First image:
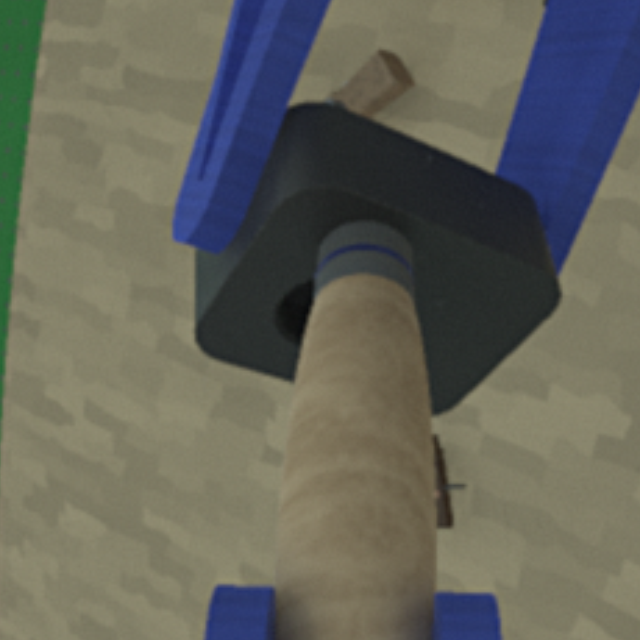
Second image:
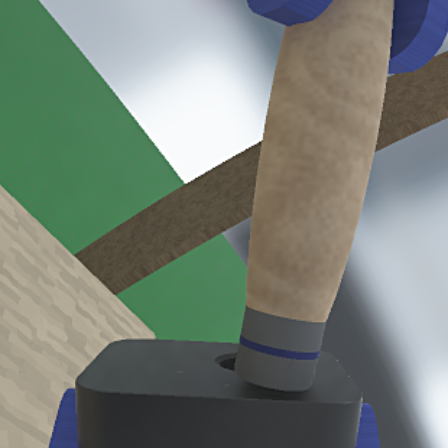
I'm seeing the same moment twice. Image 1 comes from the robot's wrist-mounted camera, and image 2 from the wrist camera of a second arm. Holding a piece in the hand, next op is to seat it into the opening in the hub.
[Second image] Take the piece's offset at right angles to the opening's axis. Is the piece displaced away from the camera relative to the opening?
No

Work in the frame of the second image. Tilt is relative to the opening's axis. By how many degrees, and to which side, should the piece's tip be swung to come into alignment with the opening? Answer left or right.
7 degrees, right

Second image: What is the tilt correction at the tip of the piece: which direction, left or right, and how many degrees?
Right, 7°

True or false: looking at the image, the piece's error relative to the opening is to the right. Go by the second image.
True

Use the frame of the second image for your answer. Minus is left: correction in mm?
-2.4 mm

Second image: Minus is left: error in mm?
2.4 mm
